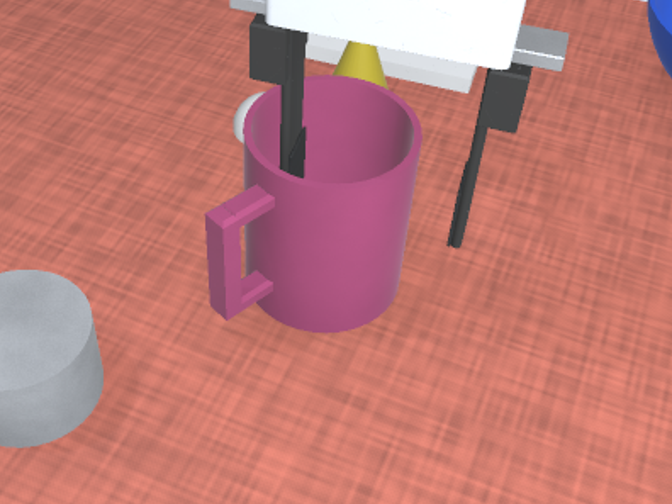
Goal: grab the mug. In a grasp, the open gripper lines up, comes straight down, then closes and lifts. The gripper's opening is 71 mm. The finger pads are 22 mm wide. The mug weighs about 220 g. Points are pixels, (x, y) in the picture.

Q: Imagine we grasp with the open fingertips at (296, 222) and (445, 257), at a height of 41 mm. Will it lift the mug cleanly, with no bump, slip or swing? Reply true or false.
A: true
